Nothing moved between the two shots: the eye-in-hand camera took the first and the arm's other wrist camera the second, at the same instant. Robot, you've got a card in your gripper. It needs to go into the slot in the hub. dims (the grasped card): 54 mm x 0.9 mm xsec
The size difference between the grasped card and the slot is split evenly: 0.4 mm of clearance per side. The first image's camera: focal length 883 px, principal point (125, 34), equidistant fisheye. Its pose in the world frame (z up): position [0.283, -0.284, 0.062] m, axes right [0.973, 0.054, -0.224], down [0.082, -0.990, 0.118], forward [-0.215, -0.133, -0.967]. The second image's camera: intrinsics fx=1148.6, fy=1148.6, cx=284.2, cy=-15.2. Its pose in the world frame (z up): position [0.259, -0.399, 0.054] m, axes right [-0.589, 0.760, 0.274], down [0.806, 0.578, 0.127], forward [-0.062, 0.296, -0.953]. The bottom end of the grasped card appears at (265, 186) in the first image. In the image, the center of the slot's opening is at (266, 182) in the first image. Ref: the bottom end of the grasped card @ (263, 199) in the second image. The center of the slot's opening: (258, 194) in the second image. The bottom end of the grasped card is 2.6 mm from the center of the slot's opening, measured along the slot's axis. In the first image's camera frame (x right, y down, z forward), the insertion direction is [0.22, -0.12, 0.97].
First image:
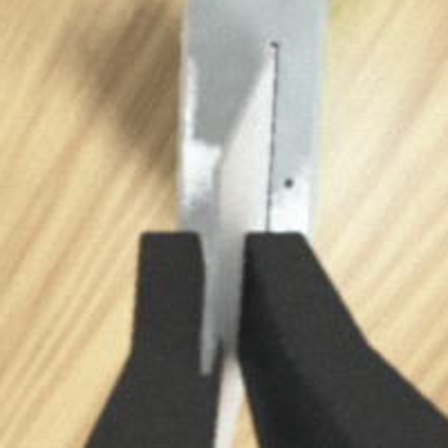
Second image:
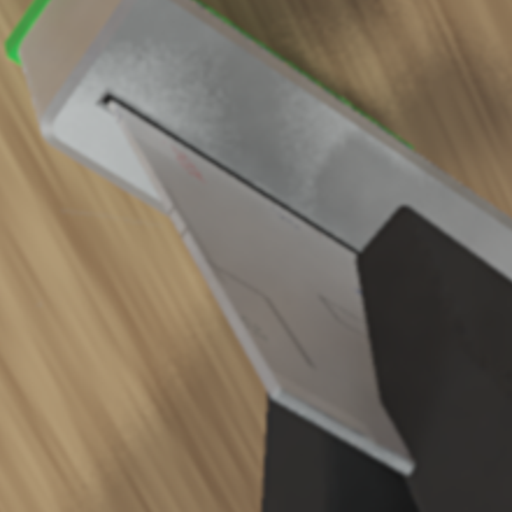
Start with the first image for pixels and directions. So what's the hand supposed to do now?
It's lined up and straight, so slide it straight in.
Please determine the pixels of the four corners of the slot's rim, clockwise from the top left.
(269, 46), (278, 46), (262, 306), (254, 305)
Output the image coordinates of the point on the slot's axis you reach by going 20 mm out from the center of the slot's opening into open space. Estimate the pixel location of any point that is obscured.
(258, 214)
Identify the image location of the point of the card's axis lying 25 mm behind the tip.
(254, 228)
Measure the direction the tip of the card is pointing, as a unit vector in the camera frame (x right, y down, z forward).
[0.22, -0.12, 0.97]
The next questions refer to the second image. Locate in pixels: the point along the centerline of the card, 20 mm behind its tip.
(303, 247)
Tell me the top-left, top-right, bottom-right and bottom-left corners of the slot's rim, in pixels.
(112, 95), (398, 276), (392, 285), (105, 105)
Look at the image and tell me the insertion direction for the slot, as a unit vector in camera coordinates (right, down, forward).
[-0.27, -0.13, 0.95]
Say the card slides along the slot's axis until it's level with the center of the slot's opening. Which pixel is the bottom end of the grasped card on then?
(258, 194)
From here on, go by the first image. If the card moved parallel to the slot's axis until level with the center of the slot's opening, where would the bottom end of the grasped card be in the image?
(266, 182)
